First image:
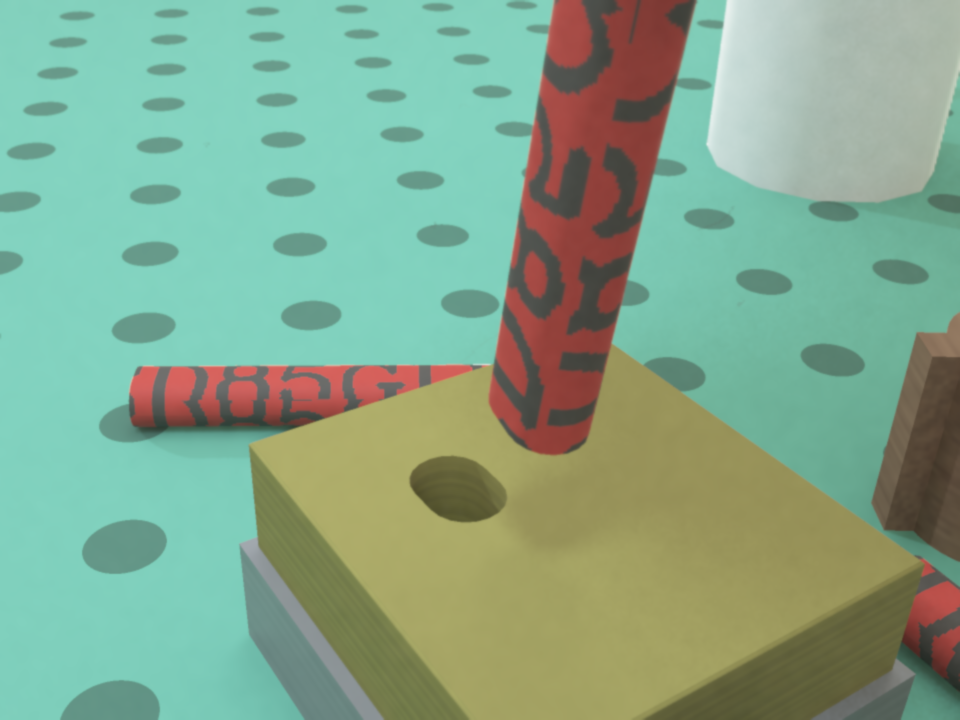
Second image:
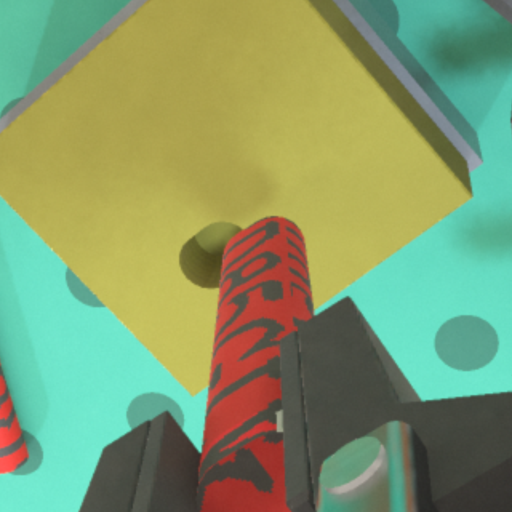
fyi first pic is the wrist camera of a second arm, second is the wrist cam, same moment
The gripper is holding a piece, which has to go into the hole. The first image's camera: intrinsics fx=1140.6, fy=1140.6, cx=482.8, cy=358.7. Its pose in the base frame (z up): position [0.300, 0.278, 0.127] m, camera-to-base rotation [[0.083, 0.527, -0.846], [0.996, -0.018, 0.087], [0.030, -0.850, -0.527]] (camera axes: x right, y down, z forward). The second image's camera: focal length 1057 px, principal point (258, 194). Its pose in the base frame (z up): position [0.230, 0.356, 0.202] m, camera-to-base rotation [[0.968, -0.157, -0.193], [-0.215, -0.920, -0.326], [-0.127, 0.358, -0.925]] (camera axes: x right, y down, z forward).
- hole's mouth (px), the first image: (457, 487)
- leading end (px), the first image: (538, 413)
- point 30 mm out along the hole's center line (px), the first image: (462, 279)
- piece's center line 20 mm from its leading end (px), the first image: (569, 264)
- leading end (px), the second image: (264, 252)
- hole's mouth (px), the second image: (216, 255)
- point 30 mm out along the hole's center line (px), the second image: (183, 338)
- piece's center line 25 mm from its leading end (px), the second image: (264, 312)
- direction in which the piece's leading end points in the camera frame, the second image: [0.00, -0.26, 0.97]
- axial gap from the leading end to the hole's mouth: 20 mm
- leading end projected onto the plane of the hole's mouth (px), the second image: (278, 204)
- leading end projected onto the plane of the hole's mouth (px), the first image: (528, 553)

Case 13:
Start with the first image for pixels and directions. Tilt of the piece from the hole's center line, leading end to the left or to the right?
left

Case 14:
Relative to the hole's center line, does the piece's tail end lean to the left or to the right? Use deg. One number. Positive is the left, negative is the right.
-5

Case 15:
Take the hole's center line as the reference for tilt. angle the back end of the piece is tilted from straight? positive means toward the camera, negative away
+8°

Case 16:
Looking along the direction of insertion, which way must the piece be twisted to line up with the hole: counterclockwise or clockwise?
counterclockwise

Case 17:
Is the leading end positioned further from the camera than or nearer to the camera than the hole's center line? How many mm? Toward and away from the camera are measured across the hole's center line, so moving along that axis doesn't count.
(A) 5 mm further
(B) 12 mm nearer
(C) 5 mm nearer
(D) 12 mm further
B

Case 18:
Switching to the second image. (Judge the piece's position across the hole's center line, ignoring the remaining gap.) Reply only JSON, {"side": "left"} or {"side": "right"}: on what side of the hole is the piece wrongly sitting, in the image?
{"side": "right"}

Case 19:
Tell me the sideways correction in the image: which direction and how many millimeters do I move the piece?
Left, 7 mm
